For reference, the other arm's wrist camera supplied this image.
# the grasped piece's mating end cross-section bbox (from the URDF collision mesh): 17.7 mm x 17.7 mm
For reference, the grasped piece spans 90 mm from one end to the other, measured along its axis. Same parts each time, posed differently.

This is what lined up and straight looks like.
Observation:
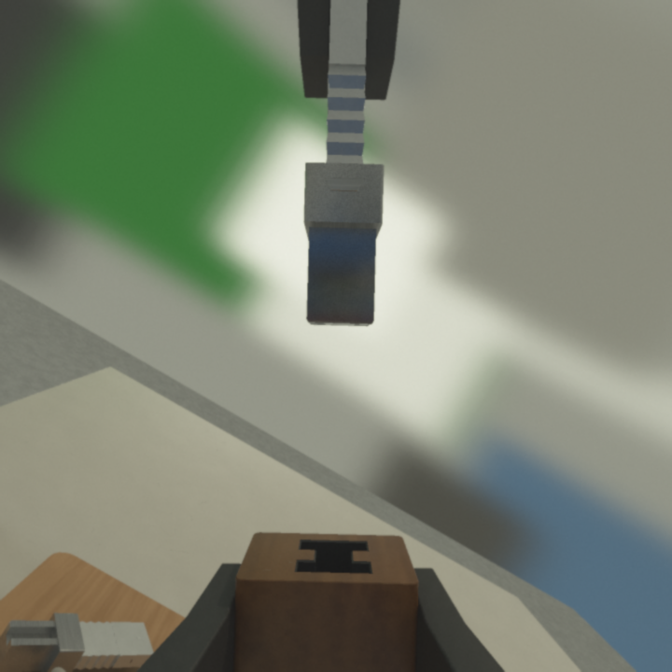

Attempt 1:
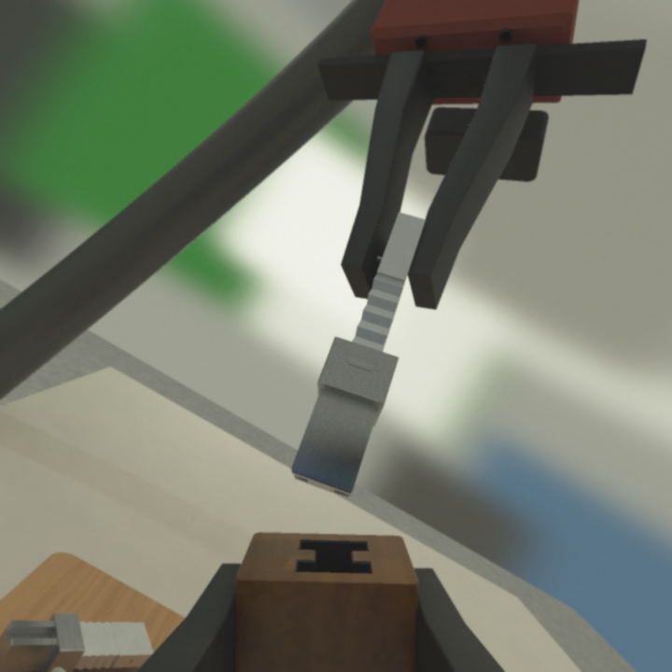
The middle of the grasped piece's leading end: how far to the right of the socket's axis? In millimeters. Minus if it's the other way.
-4.1
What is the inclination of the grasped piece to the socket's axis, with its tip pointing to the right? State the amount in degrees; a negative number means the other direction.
-18
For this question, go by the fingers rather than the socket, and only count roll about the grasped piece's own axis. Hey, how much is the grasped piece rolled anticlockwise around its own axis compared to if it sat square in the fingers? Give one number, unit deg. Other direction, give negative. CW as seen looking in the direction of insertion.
+18
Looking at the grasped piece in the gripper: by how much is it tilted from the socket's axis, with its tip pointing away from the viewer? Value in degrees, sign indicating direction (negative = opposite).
-22
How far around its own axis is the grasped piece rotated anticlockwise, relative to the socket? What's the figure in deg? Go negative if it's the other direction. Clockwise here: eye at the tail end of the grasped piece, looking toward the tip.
-3
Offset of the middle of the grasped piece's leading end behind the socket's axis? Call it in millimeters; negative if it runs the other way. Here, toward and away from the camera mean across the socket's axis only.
+5.0
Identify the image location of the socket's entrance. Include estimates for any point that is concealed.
x=333, y=555
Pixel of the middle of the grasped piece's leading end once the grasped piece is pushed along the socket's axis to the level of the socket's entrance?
x=319, y=547

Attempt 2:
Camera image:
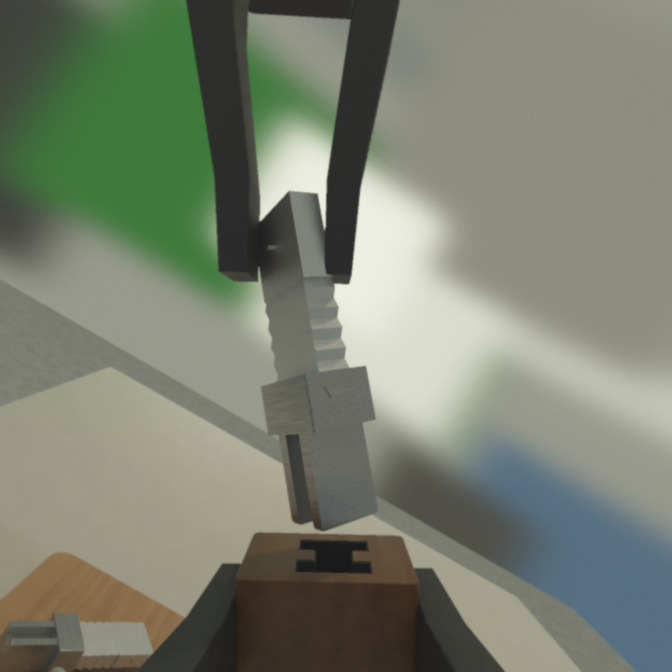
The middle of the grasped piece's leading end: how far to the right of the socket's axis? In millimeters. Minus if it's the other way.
0.0
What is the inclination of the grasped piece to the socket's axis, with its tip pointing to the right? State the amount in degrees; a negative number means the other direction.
+11
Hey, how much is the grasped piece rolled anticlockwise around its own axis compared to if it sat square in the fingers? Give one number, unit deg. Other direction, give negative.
+31
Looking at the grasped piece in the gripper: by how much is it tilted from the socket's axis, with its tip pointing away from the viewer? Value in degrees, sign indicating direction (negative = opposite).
-7
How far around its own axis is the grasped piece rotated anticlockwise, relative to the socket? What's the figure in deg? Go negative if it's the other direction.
+31
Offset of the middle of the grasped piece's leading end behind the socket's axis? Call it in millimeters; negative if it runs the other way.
0.0
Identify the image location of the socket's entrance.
x=333, y=555
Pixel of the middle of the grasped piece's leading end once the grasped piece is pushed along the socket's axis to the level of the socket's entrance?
x=333, y=555

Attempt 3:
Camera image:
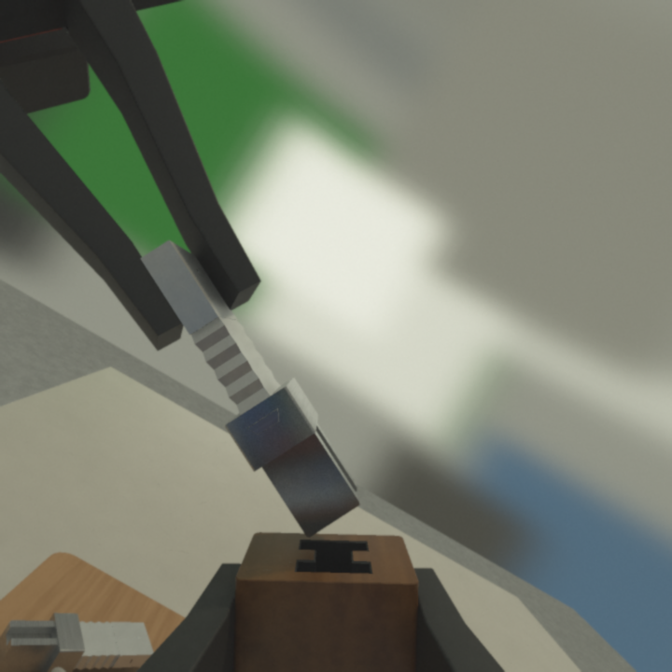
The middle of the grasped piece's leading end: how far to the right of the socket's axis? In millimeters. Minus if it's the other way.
-0.1
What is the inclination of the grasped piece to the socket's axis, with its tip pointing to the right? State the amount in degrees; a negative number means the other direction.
+34
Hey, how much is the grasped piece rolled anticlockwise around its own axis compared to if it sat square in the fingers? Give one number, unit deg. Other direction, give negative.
-24
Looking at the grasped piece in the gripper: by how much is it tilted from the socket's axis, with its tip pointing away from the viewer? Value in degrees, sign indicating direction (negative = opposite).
+1
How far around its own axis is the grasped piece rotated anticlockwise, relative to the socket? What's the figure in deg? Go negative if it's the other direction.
0
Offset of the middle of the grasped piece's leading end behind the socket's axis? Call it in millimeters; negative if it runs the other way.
+10.5
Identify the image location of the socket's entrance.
x=333, y=555
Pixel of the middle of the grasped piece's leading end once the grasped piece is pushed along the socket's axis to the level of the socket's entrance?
x=333, y=539

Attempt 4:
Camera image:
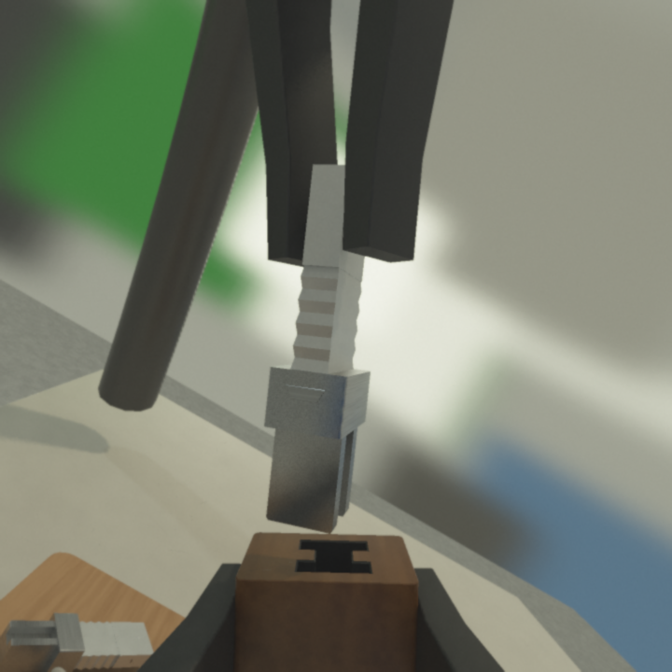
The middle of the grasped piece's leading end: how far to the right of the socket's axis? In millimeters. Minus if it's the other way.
-7.0
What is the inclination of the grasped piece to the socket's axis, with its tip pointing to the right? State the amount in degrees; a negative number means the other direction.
-5
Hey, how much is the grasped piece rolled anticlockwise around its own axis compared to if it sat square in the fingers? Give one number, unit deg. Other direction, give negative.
+24
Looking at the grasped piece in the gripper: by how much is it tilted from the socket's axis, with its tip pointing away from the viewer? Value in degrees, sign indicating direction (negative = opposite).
+1
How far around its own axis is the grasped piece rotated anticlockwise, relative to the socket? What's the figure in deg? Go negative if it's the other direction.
-16
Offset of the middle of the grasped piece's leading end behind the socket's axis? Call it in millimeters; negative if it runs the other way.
-3.6
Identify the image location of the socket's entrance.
x=333, y=555
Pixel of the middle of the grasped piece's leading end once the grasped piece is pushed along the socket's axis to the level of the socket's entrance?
x=307, y=560
